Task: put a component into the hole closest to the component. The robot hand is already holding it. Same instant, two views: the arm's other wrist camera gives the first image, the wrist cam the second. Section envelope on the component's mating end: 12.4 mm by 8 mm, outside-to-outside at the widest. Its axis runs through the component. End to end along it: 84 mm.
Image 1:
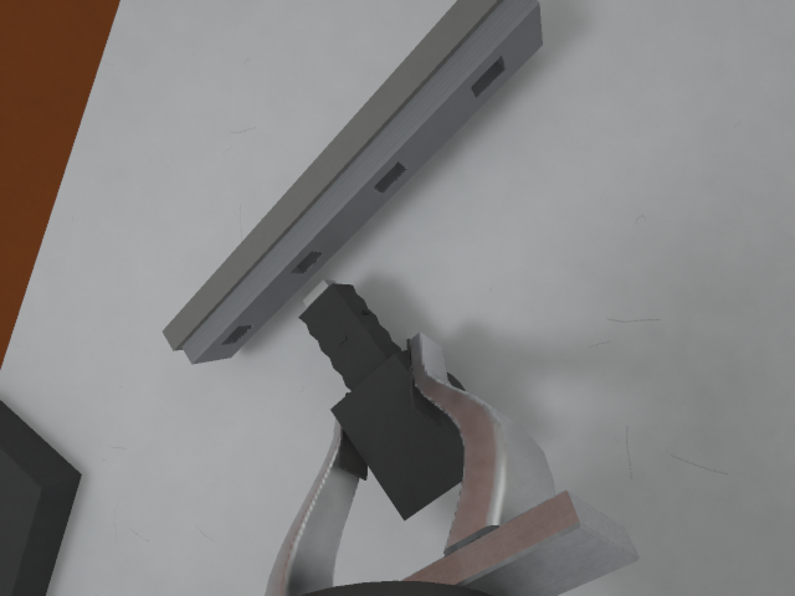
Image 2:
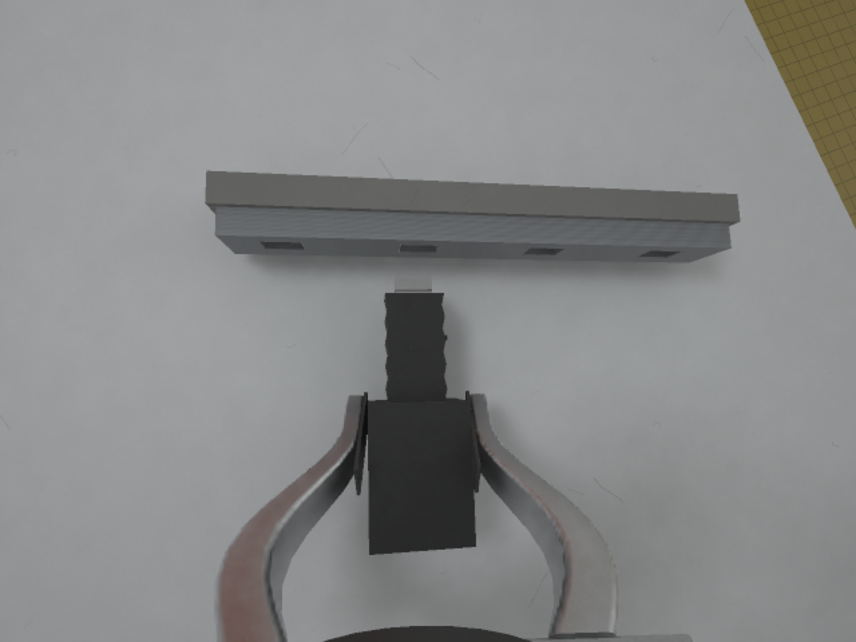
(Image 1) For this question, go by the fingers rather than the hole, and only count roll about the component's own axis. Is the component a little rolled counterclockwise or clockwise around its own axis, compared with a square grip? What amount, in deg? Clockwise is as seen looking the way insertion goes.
clockwise, 5°
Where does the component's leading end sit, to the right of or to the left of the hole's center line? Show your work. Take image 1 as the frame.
Tip at (318, 289), hole at (307, 263)
Gap along the axis ≈ 11.9 mm
Pushed straight in, it lands at (302, 267)
Its miss has a component of 6.3 px left
Scale that way ≈ 2.54 px/mm
Offset = 6.3 / 2.54 = 2.5 mm
Answer: left
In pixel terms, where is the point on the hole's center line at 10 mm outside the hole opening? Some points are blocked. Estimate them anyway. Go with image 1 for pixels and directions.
(321, 282)
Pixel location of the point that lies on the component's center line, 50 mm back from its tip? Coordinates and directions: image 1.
(394, 395)
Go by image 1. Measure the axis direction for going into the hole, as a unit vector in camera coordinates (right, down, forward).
[-0.59, -0.77, 0.24]
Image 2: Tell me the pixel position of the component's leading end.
(412, 281)
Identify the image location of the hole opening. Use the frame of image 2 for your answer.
(418, 249)
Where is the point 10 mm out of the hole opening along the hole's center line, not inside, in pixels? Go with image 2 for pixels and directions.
(419, 276)
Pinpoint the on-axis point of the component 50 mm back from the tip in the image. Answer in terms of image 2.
(415, 427)
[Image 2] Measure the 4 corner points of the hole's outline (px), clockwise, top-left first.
(401, 245), (438, 246), (434, 252), (399, 252)
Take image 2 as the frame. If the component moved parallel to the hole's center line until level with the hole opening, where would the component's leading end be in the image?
(412, 248)
